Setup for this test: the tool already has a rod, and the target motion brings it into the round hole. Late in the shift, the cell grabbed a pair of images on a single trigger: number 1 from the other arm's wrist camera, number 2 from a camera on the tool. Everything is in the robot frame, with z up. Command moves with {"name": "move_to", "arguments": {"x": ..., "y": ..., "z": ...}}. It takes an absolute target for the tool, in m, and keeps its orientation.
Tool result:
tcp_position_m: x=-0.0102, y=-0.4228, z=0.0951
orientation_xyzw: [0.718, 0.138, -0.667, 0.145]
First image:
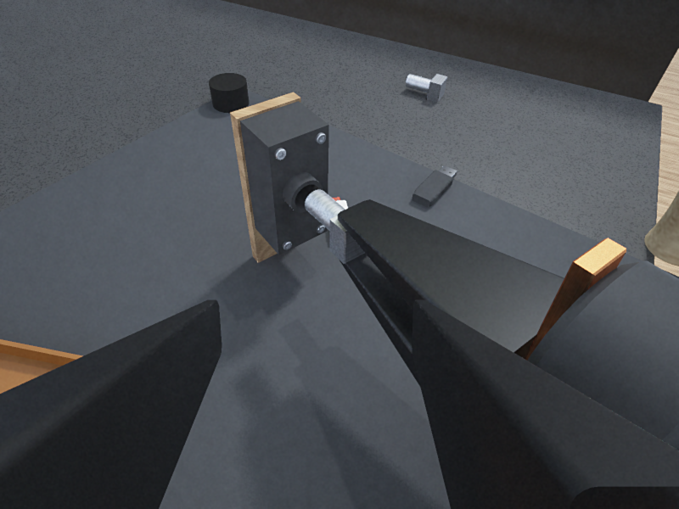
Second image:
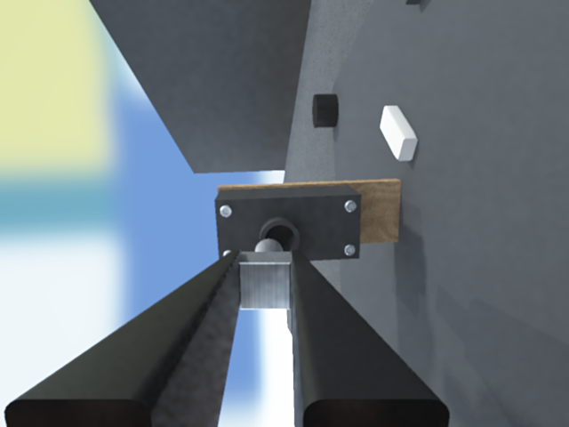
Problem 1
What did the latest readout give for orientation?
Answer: [0.718, 0.138, -0.667, 0.145]

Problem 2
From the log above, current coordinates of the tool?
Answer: x=-0.0102, y=-0.4228, z=0.0951
